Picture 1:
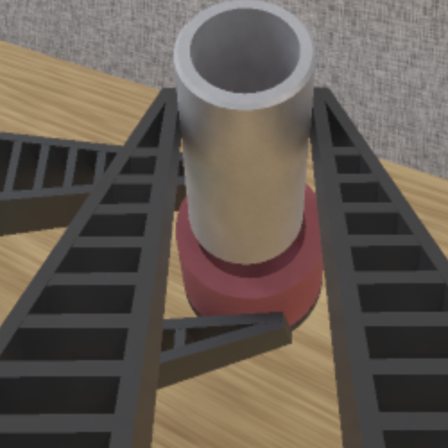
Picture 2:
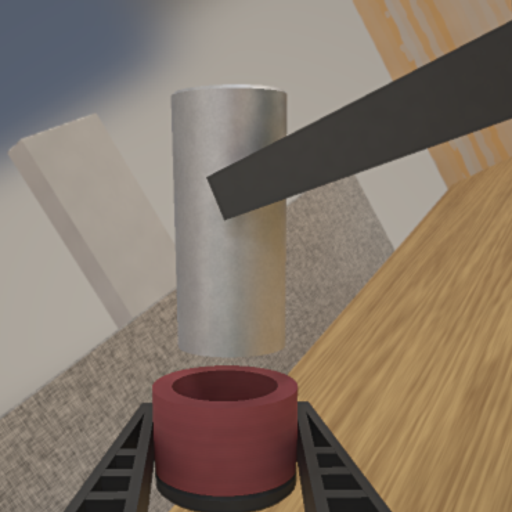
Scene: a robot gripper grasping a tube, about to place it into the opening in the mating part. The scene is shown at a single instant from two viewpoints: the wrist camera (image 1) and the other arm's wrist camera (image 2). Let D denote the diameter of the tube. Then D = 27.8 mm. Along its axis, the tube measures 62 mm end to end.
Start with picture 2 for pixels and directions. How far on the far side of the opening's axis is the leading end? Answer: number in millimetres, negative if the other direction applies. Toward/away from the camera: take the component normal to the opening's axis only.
-1
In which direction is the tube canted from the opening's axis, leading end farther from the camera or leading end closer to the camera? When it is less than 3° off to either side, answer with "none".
none
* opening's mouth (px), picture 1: (250, 226)
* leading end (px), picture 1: (245, 211)
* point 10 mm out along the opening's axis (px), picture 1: (249, 206)
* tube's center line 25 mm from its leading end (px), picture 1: (245, 154)
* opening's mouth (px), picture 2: (224, 384)
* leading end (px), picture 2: (231, 344)
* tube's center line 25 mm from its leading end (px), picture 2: (230, 247)
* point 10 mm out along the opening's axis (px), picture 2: (224, 348)
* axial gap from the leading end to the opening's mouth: 11 mm
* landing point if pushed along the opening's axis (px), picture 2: (232, 385)
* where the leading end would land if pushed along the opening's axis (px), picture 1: (247, 233)
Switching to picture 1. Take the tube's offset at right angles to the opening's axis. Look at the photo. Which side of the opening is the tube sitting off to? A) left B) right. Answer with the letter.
A
